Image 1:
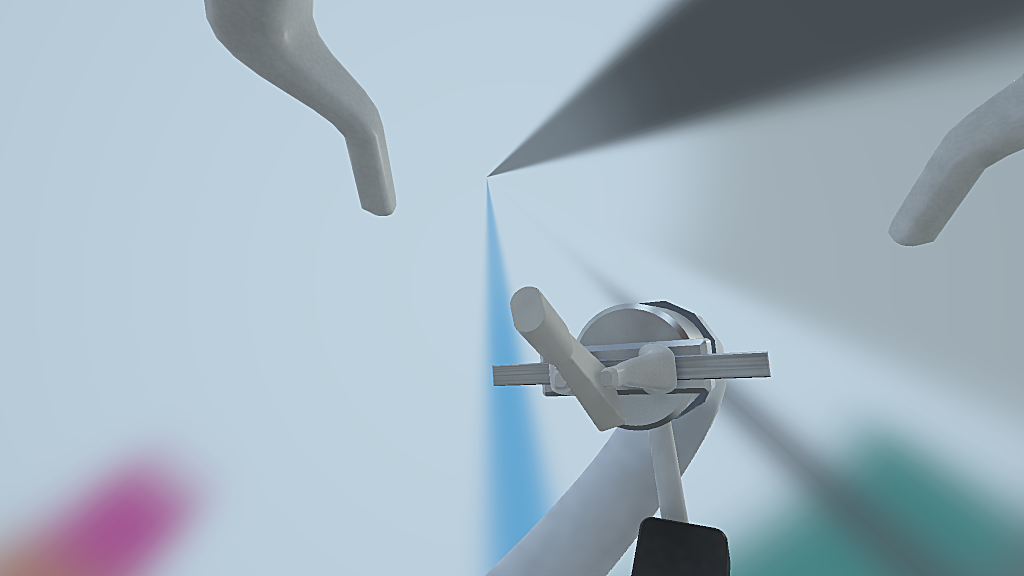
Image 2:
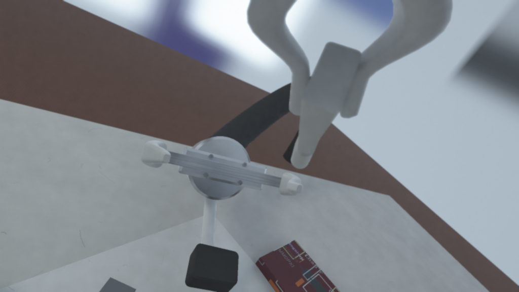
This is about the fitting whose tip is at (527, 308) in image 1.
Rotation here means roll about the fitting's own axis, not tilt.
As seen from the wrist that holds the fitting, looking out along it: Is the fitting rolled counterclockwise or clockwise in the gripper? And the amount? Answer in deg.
19° clockwise
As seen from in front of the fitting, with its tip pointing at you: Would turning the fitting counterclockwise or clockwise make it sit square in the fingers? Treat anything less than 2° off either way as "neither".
Clockwise
